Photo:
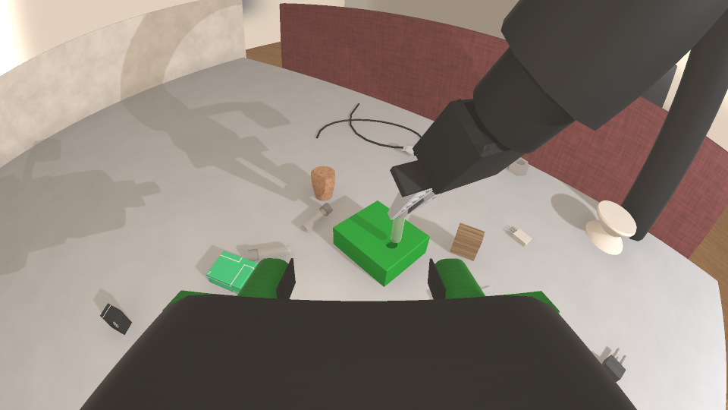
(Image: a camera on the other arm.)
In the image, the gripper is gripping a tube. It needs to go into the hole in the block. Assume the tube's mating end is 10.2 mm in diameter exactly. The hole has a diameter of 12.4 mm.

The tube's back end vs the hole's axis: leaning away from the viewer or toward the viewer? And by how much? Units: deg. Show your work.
If it were straight, the tube would be seen about 44° from end-on
It's seen about 43° from end-on
Its back end leans 44 - 43 = 1° toward the viewer, so its tip points away from the viewer
Answer: 1 degree toward
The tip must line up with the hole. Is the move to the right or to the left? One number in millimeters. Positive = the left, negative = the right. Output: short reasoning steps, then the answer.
Tip at [395, 239], hole at [391, 243]
Gap along the axis ≈ 7.7 mm
Pushed straight in, it lands at [394, 244]
Its miss has a component of 3.4 px to the right
Scale that way ≈ 1.0 px/mm
Offset = 3.4 / 1.0 = 3.4 mm
Answer: 3.4
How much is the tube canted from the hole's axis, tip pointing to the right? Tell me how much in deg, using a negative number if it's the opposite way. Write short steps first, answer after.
Tip at [395, 239]
30 mm back along its center line: [399, 217]
If it were straight, that would be at [399, 217]
The difference has a component of 0.1 px to the right
At about 1.09 px/mm, that's 0.1 / 1.09 = 0.1 mm
Its back end leans asin(0.1 / 30) = 0° that way
Answer: 0
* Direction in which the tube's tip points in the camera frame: [-0.05, 0.74, 0.67]
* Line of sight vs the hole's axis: 43 degrees
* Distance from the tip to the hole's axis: 3.5 mm
